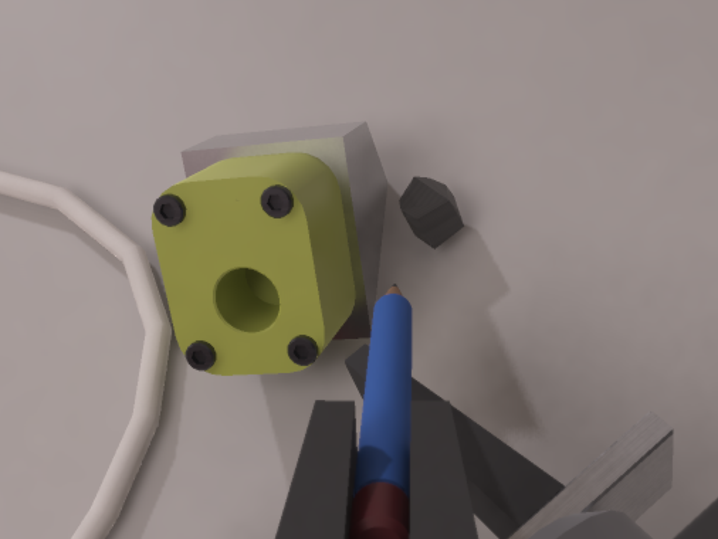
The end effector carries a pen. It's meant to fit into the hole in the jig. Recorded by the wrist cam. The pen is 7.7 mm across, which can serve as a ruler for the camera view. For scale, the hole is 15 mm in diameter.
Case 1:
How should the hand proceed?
Tilt the pen's rear end 11° left, pivoting on its leading end. Shift the pen 3.36 cm left and 0.55 cm down in the image. Then guide it straight in.

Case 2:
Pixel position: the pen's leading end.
(394, 285)

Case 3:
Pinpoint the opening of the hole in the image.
(246, 301)

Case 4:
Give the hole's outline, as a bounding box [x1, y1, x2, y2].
[214, 268, 279, 333]

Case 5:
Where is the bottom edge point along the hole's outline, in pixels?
(249, 333)

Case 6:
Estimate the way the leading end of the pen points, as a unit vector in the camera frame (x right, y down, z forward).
[-0.01, -0.42, 0.91]

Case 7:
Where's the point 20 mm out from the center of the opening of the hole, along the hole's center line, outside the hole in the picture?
(214, 331)

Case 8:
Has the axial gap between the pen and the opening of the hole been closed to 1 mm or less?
Yes

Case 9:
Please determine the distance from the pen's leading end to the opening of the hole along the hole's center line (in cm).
0.02 cm

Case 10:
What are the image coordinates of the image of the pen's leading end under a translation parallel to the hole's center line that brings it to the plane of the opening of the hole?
(394, 284)
